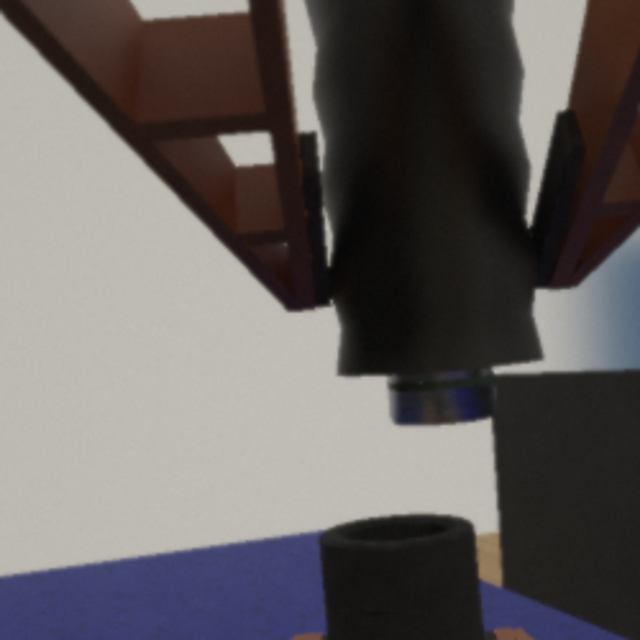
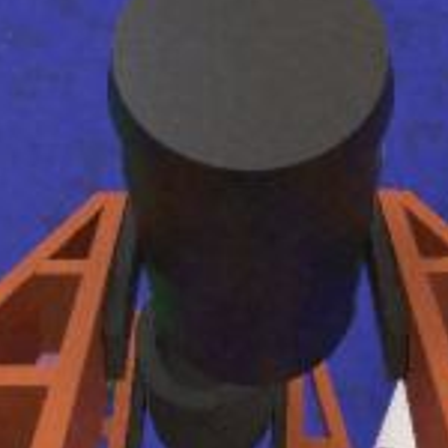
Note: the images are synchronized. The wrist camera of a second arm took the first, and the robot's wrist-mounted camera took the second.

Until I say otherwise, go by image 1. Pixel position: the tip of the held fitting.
x=443, y=419
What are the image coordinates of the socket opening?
x=396, y=527
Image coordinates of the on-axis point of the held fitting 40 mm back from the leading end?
x=414, y=54
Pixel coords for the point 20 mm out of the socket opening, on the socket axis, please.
x=381, y=349
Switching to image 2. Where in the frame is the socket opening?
x=204, y=336
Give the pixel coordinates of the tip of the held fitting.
x=253, y=296
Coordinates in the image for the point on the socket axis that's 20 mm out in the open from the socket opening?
x=196, y=266
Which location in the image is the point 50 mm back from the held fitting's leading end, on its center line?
x=249, y=57
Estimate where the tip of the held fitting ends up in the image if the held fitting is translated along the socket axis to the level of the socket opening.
x=254, y=335
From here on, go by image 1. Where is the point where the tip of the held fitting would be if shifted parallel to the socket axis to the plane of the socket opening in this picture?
x=451, y=522
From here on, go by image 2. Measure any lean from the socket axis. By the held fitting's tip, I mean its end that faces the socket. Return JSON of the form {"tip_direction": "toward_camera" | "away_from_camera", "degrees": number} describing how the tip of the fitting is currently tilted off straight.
{"tip_direction": "away_from_camera", "degrees": 2}
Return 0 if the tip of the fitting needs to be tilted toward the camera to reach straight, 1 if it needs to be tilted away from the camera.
0
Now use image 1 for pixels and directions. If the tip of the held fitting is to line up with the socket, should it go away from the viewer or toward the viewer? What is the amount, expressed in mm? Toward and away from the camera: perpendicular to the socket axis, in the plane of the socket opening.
Toward, 0.6 mm
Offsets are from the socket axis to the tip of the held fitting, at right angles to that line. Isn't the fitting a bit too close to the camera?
No
